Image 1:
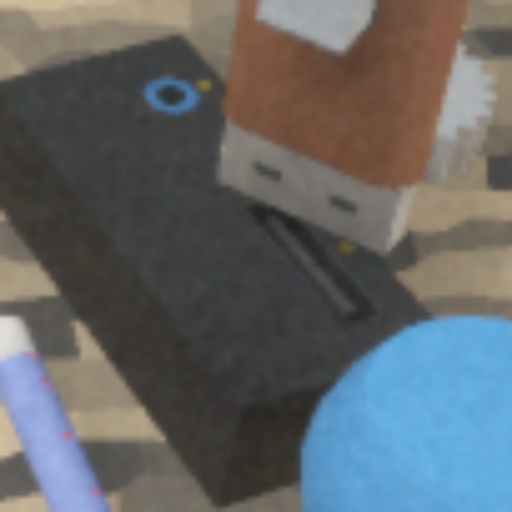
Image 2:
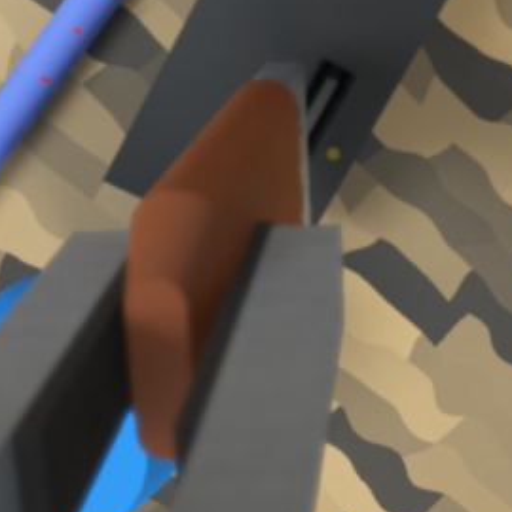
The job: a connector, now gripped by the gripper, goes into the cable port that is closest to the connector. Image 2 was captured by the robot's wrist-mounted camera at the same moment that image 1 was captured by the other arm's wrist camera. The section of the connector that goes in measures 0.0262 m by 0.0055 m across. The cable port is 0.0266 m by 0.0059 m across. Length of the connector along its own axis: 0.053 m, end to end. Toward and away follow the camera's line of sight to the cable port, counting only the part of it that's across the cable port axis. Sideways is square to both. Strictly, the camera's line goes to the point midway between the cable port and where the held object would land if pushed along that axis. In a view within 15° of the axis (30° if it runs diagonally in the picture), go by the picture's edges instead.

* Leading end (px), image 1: (308, 207)
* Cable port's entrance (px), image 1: (310, 259)
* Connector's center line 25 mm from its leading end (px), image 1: (338, 61)
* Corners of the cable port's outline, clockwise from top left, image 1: (244, 207), (279, 196), (380, 314), (344, 326)
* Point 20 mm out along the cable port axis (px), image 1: (340, 147)
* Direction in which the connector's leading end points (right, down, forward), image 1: [0.03, 0.62, 0.78]
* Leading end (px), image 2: (289, 146)
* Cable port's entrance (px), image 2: (301, 136)
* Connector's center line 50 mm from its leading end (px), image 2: (171, 353)
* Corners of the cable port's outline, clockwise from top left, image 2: (323, 58), (357, 75), (279, 212), (246, 196)
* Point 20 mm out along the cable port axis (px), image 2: (280, 193)
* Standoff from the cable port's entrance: 9 mm
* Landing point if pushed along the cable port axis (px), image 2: (297, 124)
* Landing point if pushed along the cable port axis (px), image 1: (296, 255)
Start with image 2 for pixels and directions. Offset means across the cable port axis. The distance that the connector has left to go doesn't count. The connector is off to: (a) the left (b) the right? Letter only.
a
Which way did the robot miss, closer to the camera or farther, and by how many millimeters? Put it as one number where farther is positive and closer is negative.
-2 mm
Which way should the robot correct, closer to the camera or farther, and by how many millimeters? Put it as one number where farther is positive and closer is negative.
+2 mm
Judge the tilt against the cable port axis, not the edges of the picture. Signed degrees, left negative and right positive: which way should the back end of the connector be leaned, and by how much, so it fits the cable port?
+3°
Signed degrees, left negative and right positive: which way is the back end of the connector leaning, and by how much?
-3°
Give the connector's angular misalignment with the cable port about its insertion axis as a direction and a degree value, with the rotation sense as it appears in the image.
anticlockwise 30 deg
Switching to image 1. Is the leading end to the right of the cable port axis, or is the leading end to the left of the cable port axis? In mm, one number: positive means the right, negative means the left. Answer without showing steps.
-2
